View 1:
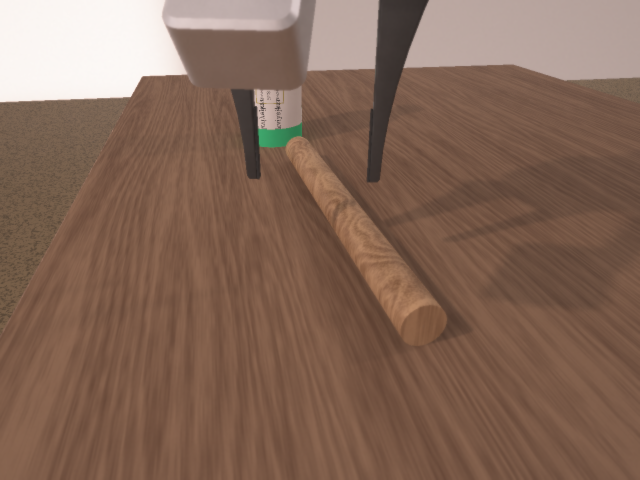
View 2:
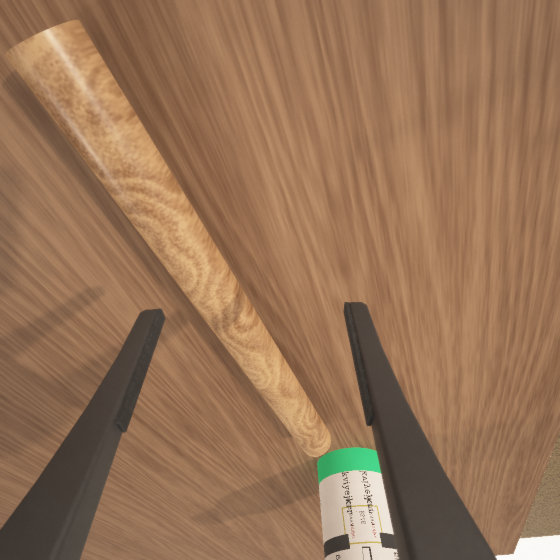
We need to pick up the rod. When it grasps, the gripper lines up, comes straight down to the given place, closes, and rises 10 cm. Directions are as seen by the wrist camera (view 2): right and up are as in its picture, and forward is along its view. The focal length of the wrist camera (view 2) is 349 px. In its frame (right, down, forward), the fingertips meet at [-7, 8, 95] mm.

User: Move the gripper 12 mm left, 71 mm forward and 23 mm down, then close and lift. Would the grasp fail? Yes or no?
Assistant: No

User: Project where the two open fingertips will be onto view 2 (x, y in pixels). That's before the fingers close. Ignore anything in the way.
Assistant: [188, 347] and [291, 344]
